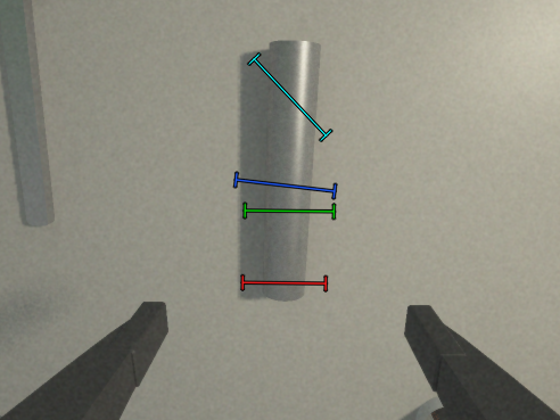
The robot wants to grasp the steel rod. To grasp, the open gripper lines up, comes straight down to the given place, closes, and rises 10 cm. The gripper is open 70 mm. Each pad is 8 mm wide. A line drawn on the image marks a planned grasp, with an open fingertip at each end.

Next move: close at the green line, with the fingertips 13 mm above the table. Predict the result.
It swings in the fingers, since they grip too far from its center of mass.
